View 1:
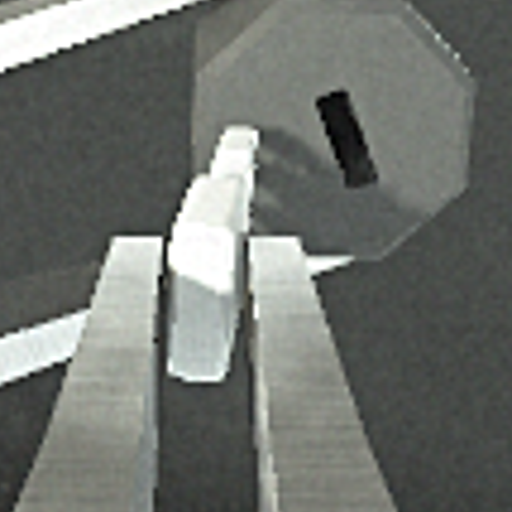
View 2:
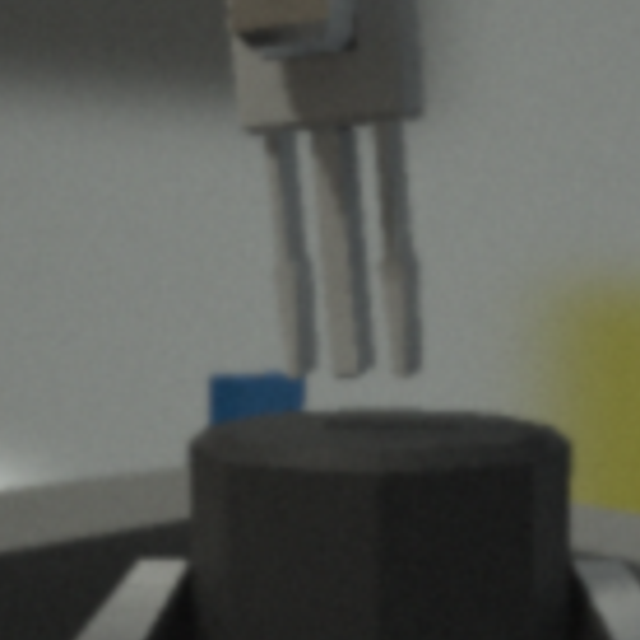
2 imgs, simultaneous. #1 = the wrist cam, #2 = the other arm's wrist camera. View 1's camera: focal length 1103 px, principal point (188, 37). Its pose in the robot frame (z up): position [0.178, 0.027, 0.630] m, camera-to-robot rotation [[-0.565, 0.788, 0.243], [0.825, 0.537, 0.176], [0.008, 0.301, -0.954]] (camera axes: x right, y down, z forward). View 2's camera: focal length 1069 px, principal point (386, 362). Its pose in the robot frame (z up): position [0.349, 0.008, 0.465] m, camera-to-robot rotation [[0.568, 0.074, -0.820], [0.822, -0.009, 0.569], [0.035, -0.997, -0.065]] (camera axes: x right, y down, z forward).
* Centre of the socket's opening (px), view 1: (347, 139)
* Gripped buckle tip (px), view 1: (239, 173)
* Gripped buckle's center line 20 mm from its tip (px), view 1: (225, 219)
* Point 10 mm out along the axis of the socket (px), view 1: (355, 160)
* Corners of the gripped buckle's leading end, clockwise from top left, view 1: (227, 126), (257, 129), (251, 218), (221, 215)
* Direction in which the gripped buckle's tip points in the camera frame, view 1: [0.15, -0.24, 0.96]
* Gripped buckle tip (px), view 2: (354, 373)
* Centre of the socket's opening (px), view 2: (389, 424)
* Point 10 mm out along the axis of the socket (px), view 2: (389, 354)
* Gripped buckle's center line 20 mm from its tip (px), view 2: (340, 211)
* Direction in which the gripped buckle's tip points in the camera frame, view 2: [0.08, 0.98, 0.19]
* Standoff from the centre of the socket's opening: 8.5 mm
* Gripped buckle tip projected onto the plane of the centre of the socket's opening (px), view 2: (354, 442)
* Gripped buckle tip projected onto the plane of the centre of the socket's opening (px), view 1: (237, 154)

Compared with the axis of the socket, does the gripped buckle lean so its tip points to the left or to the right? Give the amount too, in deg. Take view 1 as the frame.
8.3 degrees right

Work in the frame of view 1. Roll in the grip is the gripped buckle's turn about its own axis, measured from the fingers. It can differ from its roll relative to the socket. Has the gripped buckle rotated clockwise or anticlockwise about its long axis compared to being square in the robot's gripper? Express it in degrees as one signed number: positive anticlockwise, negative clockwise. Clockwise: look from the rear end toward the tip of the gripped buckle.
-4.0

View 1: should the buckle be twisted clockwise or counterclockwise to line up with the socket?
counterclockwise

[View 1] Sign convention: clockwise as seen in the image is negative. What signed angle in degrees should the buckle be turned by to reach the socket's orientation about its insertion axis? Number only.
23.8

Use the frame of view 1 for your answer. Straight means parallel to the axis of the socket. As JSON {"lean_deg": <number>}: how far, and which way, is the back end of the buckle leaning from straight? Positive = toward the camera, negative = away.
{"lean_deg": 3.9}

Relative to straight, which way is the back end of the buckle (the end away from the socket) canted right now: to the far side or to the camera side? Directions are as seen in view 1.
Camera side
